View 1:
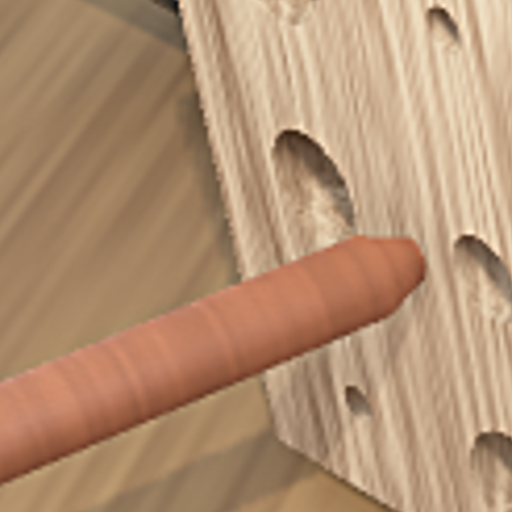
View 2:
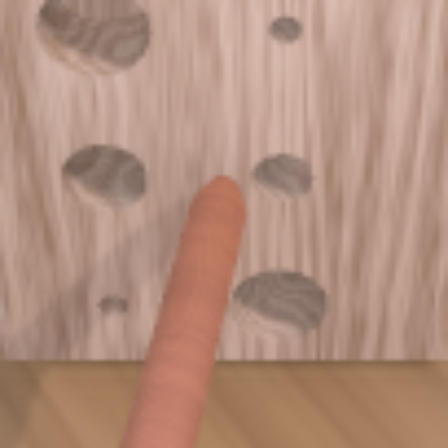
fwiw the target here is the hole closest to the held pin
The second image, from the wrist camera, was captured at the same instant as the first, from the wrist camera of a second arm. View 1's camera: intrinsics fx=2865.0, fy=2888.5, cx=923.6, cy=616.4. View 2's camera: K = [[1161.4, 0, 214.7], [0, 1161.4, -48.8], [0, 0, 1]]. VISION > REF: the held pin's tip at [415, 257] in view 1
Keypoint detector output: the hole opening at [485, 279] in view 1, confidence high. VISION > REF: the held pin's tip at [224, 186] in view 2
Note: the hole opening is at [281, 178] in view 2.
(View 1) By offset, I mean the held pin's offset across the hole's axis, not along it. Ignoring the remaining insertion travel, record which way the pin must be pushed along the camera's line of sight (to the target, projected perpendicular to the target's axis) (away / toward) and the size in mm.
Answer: Toward, 7.3 mm
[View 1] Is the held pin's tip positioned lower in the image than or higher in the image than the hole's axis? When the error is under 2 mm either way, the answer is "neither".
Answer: Higher
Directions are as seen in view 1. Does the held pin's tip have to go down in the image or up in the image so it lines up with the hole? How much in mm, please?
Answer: Down, 5.2 mm
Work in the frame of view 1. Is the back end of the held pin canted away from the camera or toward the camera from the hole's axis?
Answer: Away
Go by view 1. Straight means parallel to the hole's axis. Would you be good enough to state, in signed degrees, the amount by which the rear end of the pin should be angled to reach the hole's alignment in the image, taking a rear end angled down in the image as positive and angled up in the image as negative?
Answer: +6°
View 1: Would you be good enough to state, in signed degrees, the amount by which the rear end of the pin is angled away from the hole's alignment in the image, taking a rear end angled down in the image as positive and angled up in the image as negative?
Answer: -6°
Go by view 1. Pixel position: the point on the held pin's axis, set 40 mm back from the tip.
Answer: [52, 411]
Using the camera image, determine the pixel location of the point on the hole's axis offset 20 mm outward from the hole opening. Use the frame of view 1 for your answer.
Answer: [328, 368]
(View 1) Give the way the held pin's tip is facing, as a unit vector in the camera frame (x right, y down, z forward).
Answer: [0.79, -0.42, 0.45]
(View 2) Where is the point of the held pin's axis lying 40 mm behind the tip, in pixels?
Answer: [169, 400]
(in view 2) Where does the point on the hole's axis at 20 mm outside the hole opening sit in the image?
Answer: [287, 273]
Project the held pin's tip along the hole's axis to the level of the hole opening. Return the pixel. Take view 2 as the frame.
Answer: [224, 179]
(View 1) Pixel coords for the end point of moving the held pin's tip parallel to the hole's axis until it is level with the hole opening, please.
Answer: [428, 250]
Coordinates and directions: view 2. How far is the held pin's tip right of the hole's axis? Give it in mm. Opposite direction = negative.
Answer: -9.0
